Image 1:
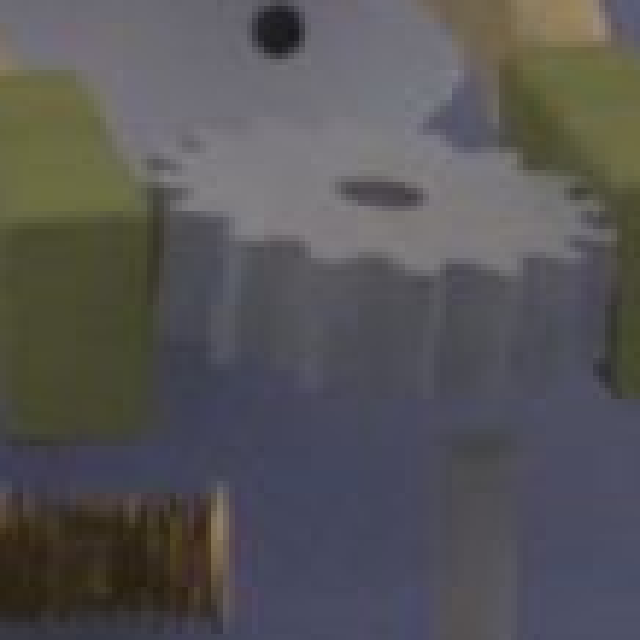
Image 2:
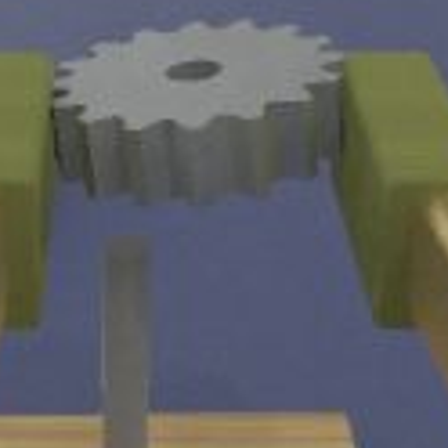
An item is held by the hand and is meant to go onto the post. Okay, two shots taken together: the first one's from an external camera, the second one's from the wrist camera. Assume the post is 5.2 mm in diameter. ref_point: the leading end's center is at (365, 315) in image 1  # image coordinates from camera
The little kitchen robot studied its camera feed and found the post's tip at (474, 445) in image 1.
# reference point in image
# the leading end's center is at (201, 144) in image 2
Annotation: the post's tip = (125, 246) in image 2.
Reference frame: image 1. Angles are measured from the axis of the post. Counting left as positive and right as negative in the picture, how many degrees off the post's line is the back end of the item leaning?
-7°
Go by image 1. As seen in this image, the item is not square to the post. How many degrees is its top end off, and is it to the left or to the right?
7 degrees, to the right
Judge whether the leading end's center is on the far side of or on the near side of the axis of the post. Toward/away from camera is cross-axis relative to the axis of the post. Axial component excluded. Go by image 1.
Near side
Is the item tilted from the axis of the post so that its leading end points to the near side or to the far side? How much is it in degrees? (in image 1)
1 degree to the near side
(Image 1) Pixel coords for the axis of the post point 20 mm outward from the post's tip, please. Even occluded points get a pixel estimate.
(477, 152)
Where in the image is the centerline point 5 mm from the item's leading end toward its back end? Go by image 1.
(375, 241)
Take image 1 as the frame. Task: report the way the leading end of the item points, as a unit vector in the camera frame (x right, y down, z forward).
[-0.12, 0.98, 0.16]
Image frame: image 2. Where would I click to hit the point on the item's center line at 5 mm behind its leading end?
(197, 99)
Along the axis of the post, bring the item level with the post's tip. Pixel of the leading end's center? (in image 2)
(199, 233)
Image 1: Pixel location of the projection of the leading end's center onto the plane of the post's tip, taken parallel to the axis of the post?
(364, 470)
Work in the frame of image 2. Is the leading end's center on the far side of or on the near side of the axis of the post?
Far side
